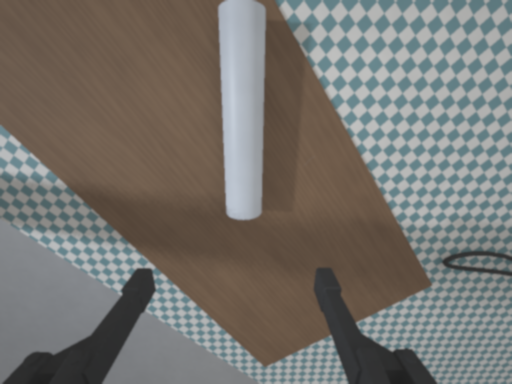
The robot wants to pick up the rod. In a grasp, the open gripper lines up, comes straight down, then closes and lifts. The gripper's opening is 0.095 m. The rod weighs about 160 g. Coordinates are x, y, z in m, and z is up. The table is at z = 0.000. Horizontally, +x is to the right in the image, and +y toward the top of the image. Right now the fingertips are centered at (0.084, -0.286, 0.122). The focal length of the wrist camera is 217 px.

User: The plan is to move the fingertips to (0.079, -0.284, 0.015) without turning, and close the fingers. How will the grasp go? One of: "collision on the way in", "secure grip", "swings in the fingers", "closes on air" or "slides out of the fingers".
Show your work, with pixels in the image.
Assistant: Open fingertips: (192, 204) and (282, 205)
Their height above the table: 0.015 m
Way in: clear.
The fingers overlap it by 0.022 m from their tips.
Width at the pads: 0.036 m
Once gripped, the pads press on it head-on.
Weight: about 160 g
Center of mass: (243, 126), 0.083 m horizontally from the middle of where it's gripped
The pads can hold that.
Answer: secure grip
